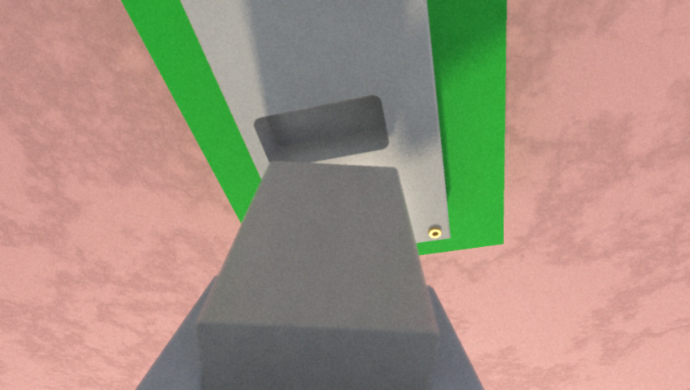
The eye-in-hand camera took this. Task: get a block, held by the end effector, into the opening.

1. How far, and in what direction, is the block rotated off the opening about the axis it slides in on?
16 degrees clockwise
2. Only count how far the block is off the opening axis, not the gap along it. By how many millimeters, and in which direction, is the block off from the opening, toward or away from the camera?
9 mm away from the camera
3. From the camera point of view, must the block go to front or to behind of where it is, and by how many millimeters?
To front, 9 mm
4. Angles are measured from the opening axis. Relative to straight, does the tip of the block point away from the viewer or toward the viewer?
away
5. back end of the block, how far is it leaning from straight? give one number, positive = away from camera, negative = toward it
-12°
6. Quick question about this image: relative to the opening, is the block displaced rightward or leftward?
It's displaced rightward.
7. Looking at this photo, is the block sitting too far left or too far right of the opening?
It's sitting too far right.
